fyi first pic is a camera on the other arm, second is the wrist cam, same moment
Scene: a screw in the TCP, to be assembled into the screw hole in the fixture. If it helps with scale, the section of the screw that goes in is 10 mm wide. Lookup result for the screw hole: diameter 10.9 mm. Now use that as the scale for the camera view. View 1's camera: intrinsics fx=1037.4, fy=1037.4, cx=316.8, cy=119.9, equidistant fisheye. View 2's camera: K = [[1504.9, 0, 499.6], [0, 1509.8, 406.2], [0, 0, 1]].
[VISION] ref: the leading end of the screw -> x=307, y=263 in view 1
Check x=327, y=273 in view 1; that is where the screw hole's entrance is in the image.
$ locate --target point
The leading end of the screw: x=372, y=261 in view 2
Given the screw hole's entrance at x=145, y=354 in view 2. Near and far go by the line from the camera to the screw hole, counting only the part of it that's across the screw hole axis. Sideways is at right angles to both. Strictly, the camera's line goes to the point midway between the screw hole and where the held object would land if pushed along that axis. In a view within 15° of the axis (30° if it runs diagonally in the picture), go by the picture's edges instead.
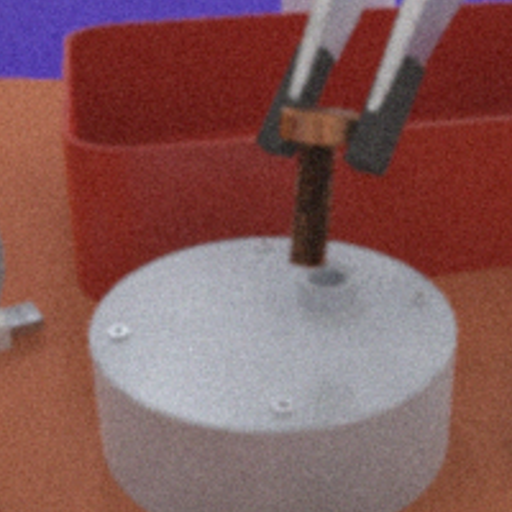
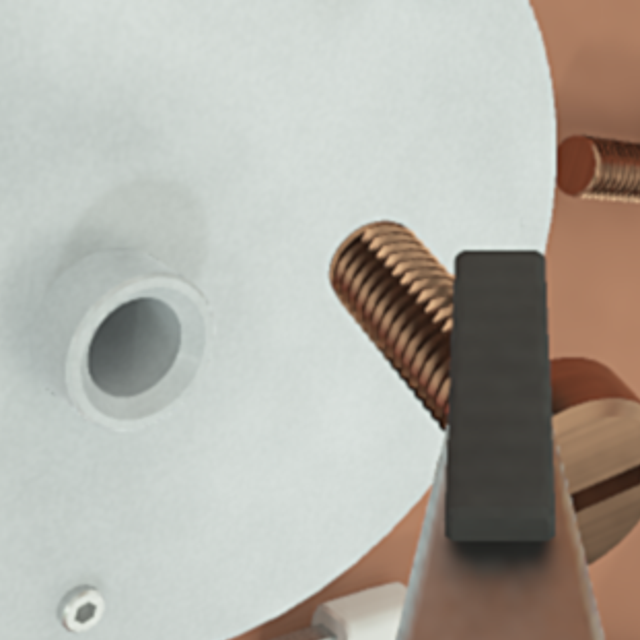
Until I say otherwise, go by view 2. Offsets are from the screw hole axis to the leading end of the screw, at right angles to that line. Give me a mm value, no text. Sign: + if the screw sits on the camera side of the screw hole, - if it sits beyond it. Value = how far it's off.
-5.8
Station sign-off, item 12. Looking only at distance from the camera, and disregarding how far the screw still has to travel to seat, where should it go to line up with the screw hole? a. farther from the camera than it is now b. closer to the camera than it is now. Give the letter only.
b
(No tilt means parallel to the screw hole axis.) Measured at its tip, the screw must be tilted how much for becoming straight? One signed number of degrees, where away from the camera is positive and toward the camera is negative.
-6°
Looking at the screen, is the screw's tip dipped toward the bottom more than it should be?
No
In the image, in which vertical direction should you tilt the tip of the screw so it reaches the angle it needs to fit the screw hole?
Down
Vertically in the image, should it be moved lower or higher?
Lower
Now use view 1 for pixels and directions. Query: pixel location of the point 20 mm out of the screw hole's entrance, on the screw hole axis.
x=327, y=206
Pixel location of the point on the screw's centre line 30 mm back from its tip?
x=318, y=143
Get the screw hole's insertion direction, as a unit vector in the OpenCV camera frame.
[0.00, 0.94, 0.35]
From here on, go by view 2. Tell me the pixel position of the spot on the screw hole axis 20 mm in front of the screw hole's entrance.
x=265, y=441
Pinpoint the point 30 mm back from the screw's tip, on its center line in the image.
x=527, y=443
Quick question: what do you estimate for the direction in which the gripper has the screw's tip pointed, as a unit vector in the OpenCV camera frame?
[-0.49, -0.57, 0.65]
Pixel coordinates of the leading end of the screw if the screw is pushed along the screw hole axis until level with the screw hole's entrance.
x=286, y=213
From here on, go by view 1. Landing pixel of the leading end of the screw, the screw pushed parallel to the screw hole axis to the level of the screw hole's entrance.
x=307, y=311
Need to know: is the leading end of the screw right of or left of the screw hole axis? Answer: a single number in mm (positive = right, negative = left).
-5.3
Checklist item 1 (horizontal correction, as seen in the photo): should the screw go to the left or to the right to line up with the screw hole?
Right
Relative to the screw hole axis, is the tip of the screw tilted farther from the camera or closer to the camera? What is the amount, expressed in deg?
closer, 14°
